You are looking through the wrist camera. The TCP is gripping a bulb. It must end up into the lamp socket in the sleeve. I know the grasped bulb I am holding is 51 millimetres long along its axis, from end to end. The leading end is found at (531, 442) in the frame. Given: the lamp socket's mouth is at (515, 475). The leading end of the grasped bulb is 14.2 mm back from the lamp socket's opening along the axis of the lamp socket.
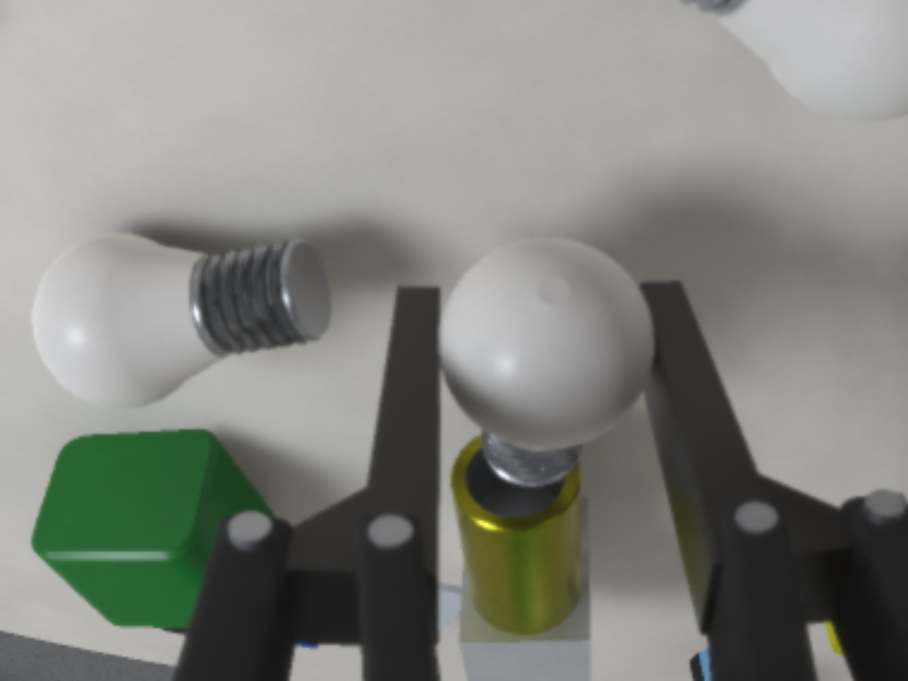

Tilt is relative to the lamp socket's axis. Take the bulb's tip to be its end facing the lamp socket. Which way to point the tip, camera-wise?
Toward the camera.
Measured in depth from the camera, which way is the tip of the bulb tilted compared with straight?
Away from the camera
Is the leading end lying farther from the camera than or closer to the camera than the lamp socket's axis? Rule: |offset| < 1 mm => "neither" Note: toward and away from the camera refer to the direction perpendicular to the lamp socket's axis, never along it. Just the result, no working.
Closer
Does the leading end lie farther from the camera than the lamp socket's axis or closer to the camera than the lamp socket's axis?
Closer
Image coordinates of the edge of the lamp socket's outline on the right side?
(565, 470)
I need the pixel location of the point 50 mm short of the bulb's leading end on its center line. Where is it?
(553, 293)
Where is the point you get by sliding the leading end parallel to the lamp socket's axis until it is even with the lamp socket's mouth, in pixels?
(535, 486)
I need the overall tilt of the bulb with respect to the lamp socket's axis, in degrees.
12.4°
